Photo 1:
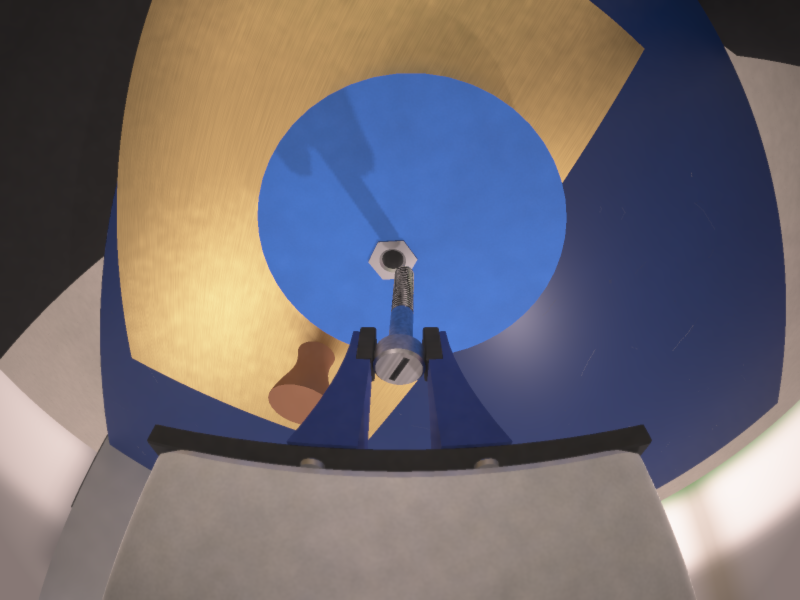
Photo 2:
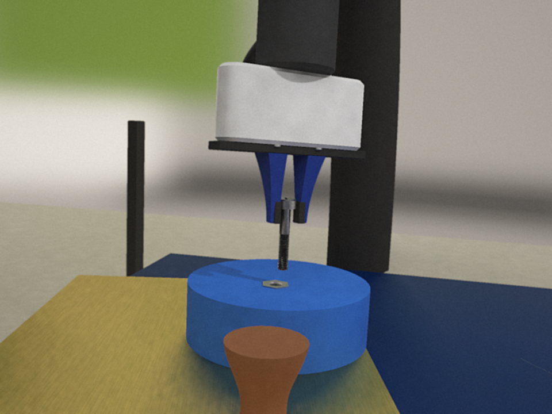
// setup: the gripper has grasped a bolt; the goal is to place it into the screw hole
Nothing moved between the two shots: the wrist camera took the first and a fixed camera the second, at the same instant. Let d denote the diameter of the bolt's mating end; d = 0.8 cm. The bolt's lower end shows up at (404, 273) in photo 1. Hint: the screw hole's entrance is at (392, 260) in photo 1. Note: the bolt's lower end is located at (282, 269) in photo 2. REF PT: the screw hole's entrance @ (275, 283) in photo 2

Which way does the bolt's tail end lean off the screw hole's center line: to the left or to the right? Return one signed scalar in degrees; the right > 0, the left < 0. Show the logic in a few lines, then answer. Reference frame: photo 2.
Tip at (282, 269)
50 mm back along its center line: (285, 202)
If it were straight, that would be at (285, 202)
The difference has a component of 0.0 px to the right
At about 1.37 px/mm, that's 0.0 / 1.37 = 0.0 mm
Its tail end leans asin(0.0 / 50) = 0° that way
Final answer: 0

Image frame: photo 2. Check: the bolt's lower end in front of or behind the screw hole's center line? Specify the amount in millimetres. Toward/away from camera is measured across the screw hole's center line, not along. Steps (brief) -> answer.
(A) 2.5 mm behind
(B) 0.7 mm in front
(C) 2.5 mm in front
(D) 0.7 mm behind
Photo 2: tip at (282, 269), screw hole at (275, 283)
Photo 1: tip at (404, 273), screw hole at (392, 260)
Let g be the gap along the axis, d the offset away from photo 2's camera, and s the offset to the right in photo 2
s ≈ 4.8 mm
In photo 2 it looks 10.8 mm out along the axis: 0.96 g + 0.28 d = 10.8
In photo 1 it looks 4.6 mm out along the axis: 0.48 g - 0.81 d + 0.33 s = 4.6
Solving: g = 10.5 mm, d = 2.5 mm
Final answer: A

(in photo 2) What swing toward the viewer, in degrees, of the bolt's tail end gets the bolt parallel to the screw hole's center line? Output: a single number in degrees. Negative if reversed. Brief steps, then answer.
If it were straight, the bolt would be seen about 75° from end-on
It's seen about 75° from end-on
Its tail end leans 75 - 75 = 0°
Final answer: 0

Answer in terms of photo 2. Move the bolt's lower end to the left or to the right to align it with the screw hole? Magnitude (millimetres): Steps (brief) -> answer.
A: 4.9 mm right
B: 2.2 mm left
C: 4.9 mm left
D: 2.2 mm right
Tip at (282, 269), screw hole at (275, 283)
Gap along the axis ≈ 10.5 mm
Pushed straight in, it lands at (281, 283)
Its miss has a component of 6.5 px to the right
Scale that way ≈ 1.34 px/mm
Offset = 6.5 / 1.34 = 4.9 mm
Final answer: C
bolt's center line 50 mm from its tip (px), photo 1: (399, 361)
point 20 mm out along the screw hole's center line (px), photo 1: (389, 285)
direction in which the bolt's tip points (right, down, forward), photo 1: [0.04, -0.59, 0.81]
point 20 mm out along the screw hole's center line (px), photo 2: (276, 257)
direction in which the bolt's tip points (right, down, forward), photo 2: [-0.05, 0.99, 0.14]
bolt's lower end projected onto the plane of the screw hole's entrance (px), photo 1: (405, 261)
